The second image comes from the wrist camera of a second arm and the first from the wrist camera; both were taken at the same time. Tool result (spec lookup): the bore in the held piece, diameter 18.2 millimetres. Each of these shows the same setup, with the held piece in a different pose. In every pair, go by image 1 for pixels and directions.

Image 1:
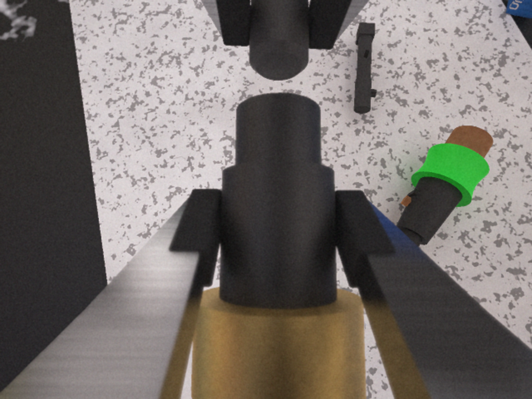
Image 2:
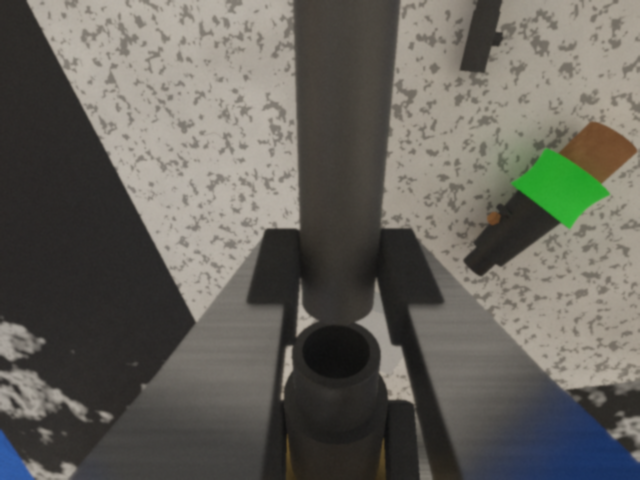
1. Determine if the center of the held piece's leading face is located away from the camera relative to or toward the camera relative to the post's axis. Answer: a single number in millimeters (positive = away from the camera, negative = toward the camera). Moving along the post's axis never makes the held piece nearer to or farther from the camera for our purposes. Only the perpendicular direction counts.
0
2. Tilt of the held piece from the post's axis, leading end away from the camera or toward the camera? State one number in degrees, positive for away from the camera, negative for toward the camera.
-4
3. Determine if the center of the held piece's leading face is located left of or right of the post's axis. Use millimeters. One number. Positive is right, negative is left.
0
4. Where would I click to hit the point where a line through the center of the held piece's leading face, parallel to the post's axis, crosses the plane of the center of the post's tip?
(278,66)

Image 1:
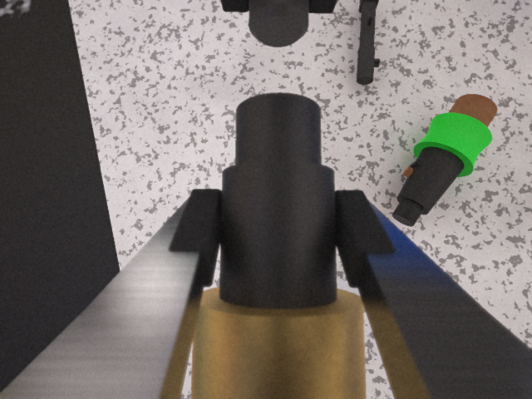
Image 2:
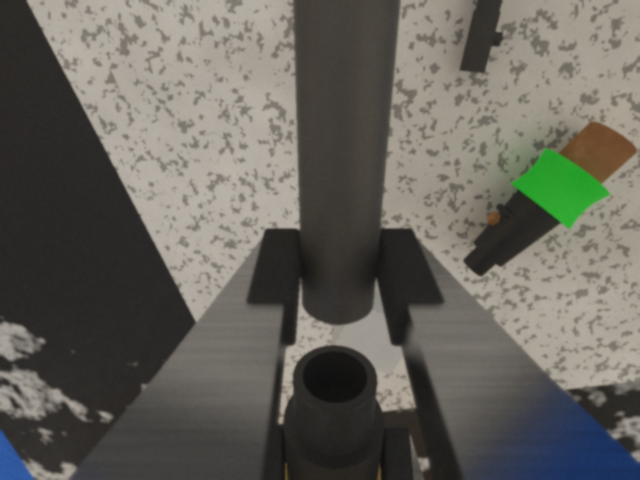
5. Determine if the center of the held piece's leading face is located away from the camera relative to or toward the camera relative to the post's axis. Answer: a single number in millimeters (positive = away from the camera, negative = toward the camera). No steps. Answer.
0
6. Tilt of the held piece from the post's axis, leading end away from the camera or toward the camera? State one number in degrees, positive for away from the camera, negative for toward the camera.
0
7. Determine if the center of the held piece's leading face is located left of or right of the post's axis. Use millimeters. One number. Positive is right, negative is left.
0
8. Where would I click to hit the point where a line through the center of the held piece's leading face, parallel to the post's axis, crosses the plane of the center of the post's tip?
(278,33)

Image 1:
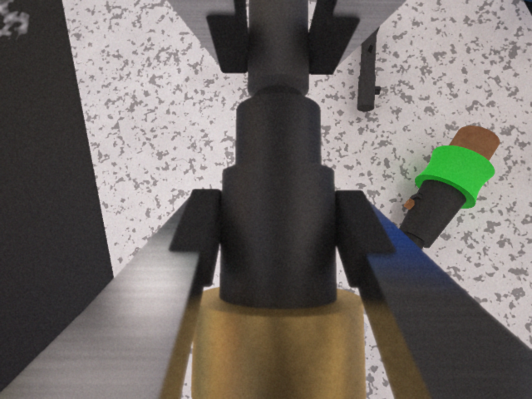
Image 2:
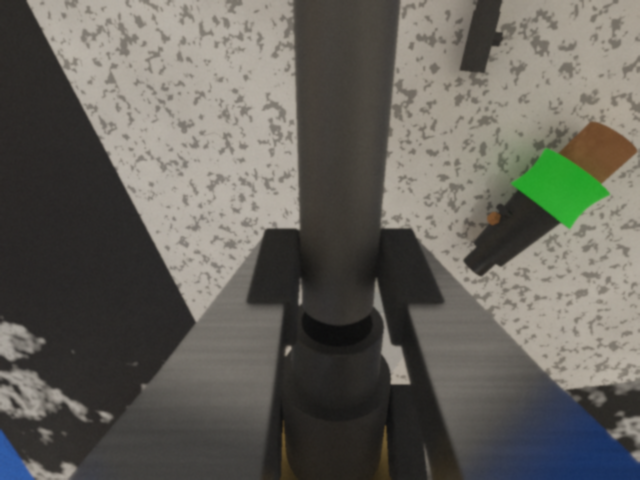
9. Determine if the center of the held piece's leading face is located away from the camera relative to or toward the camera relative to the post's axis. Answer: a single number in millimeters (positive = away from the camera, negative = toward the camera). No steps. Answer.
0
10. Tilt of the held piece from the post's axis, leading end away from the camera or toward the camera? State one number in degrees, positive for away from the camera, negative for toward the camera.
0
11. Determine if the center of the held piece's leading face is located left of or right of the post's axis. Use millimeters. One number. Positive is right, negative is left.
0
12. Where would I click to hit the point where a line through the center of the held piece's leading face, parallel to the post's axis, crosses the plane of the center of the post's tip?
(278,97)

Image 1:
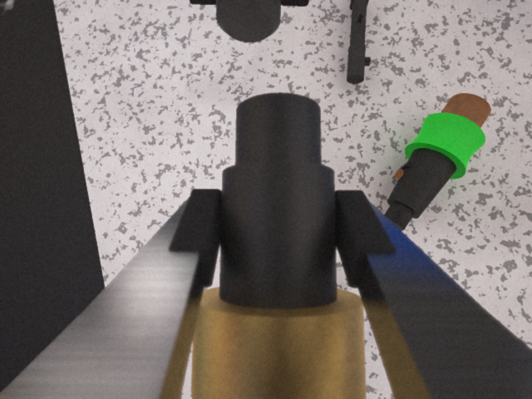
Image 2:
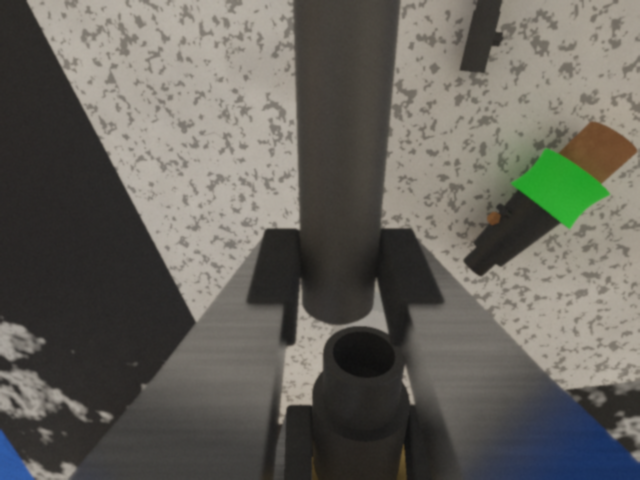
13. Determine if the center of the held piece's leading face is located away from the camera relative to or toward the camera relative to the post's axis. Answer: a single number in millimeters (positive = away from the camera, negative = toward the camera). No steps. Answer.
6
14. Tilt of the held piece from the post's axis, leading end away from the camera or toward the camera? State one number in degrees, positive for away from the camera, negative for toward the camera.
0
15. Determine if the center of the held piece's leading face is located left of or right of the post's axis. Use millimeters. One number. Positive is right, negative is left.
8
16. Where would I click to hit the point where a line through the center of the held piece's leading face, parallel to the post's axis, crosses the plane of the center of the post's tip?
(278,41)

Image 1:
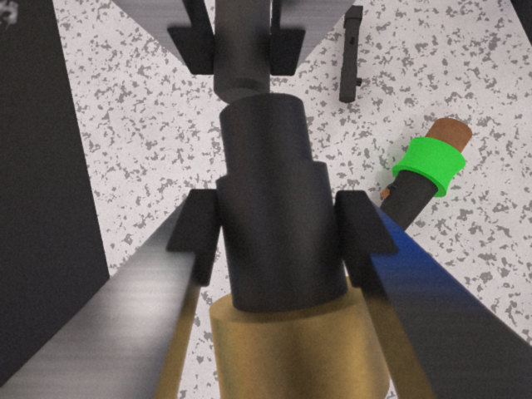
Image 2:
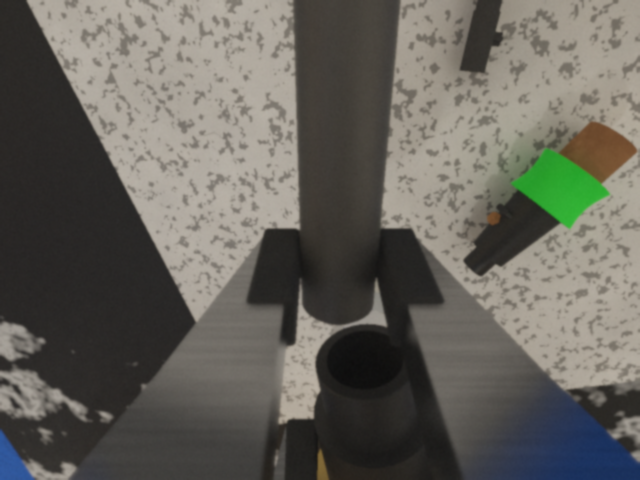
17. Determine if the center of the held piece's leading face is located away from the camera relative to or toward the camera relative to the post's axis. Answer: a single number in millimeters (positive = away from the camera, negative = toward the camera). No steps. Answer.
-9
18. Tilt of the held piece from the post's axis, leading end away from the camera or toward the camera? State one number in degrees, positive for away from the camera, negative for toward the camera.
1
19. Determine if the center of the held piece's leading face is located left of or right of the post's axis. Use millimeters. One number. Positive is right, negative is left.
6
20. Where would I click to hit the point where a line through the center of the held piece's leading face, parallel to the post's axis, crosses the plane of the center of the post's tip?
(261,84)
